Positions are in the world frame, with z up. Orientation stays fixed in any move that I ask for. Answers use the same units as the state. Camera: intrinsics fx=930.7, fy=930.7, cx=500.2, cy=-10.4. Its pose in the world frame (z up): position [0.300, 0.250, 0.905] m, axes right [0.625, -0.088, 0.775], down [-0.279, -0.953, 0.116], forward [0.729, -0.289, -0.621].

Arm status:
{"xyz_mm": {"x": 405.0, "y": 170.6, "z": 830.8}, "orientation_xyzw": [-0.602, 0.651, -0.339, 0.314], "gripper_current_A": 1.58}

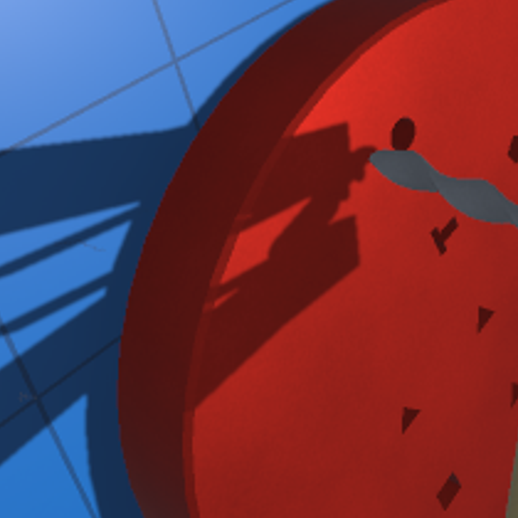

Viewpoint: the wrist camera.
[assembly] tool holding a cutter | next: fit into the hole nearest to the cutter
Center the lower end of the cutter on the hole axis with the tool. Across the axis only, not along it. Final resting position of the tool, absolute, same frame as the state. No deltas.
{"x": 413.8, "y": 170.6, "z": 830.8}
